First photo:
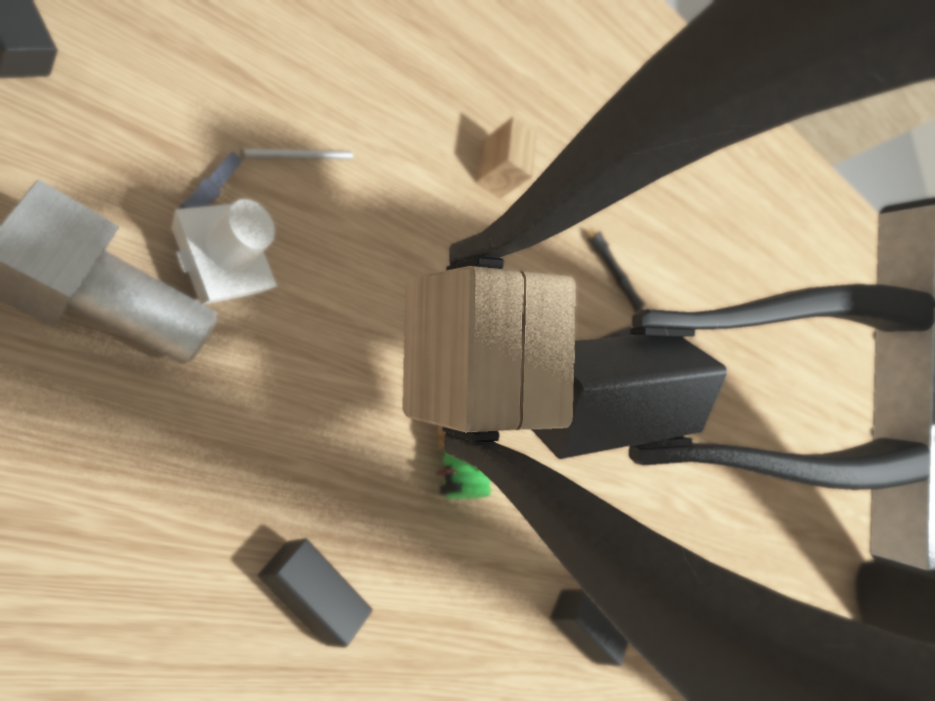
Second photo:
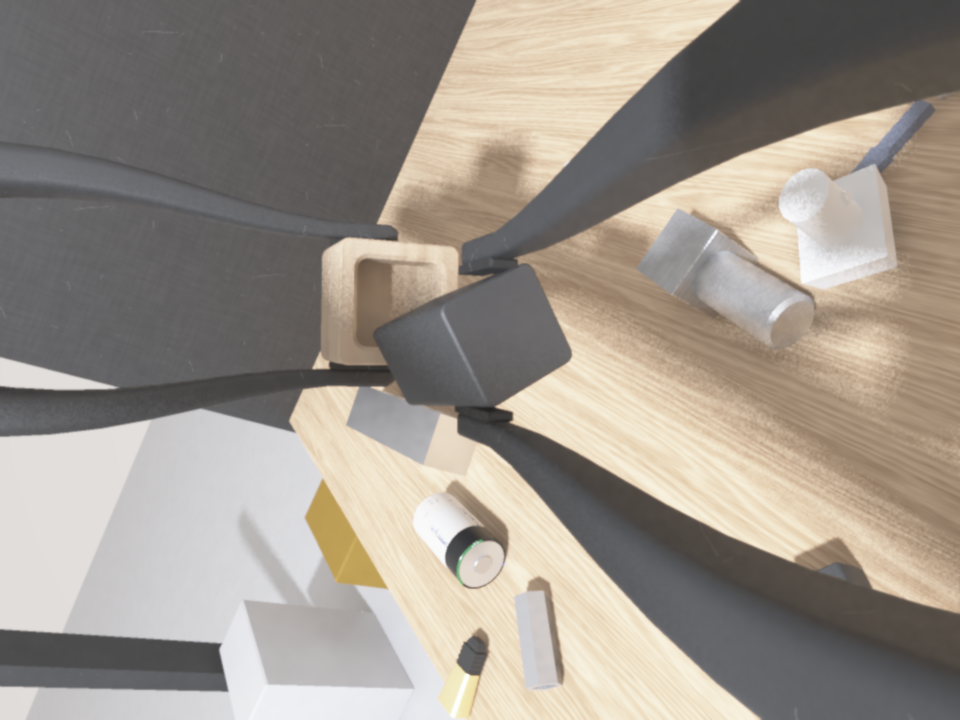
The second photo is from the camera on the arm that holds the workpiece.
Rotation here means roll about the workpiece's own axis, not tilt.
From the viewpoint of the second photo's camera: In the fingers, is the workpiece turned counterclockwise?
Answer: yes

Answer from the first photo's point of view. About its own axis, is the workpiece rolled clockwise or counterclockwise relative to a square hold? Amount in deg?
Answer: clockwise, 28°

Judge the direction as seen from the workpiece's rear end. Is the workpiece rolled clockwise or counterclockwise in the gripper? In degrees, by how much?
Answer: counterclockwise, 28°
